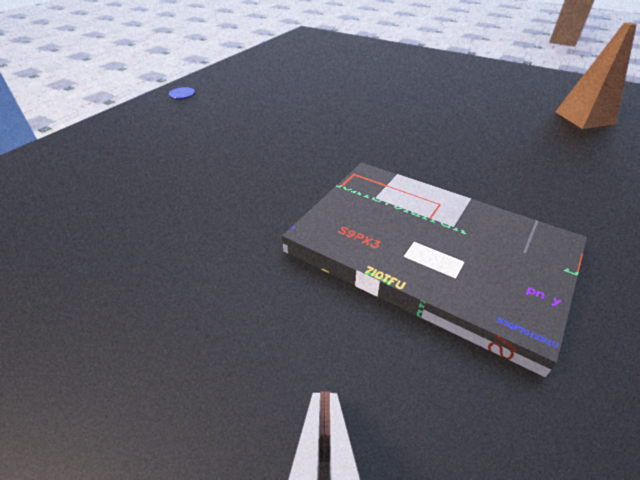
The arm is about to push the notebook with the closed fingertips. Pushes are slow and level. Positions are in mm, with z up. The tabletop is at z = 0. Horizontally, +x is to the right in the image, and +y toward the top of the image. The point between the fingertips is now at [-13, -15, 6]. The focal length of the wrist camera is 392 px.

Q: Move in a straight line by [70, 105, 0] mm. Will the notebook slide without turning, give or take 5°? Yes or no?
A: Yes
